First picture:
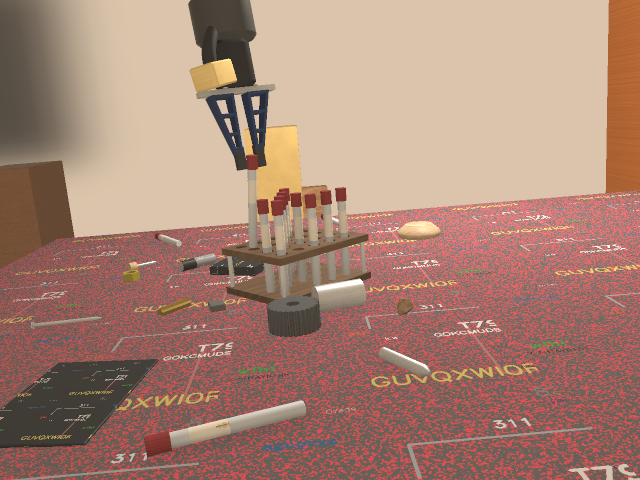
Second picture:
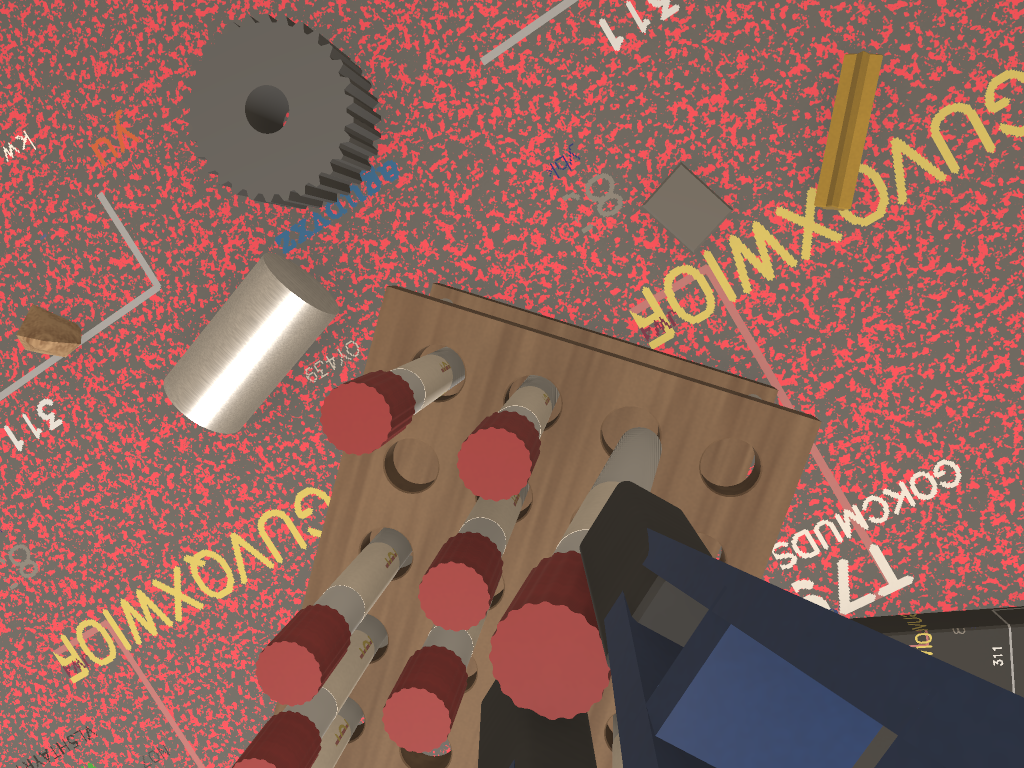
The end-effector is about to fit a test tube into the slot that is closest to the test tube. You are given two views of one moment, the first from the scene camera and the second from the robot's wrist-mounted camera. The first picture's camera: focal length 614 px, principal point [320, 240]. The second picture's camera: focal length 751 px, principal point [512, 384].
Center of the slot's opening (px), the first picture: [253, 249]
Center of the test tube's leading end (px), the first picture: [253, 246]
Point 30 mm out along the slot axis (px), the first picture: [251, 222]
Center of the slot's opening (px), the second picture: [630, 435]
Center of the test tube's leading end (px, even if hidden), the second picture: [640, 447]
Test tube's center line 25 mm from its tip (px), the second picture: [628, 474]
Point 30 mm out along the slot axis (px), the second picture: [633, 469]
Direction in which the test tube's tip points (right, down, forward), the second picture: [0.25, -0.12, 0.96]
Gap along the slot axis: 2.0 mm
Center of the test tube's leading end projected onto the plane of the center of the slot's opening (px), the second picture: [640, 445]
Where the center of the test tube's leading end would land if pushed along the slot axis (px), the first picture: [253, 248]
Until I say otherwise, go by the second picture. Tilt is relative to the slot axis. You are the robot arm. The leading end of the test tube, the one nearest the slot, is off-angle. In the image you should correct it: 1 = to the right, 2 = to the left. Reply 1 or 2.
2
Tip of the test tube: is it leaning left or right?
Right.
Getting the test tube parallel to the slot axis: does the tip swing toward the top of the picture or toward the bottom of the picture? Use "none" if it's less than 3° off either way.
none
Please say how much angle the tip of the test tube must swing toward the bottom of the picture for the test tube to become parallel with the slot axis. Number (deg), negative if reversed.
-1
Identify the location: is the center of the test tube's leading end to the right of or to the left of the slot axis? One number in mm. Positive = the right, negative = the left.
+2.2
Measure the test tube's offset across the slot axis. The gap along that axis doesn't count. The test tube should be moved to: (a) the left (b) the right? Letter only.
a
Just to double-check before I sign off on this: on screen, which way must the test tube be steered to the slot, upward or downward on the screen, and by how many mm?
Upward, 2.3 mm
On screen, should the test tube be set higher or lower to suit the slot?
higher
